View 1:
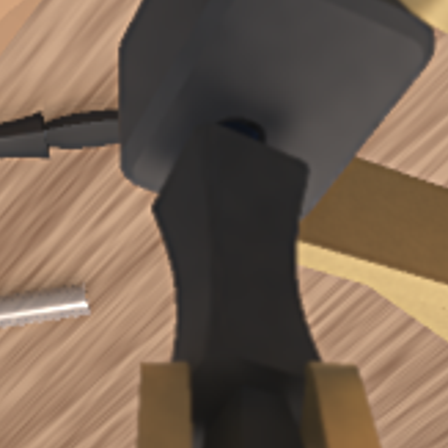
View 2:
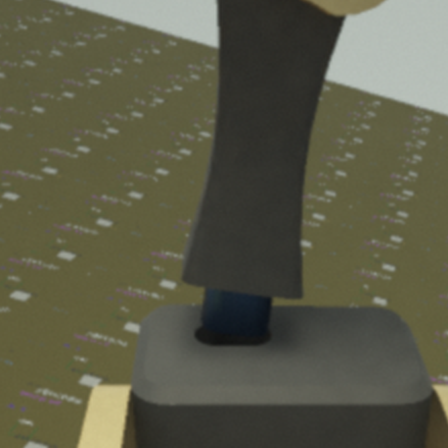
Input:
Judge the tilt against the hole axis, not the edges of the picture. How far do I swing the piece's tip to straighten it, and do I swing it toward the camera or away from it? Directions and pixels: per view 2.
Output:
4°, away from the camera
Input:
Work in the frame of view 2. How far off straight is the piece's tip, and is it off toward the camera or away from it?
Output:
4°, toward the camera
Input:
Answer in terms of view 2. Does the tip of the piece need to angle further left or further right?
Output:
Further right
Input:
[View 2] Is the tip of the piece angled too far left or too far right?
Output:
Too far left
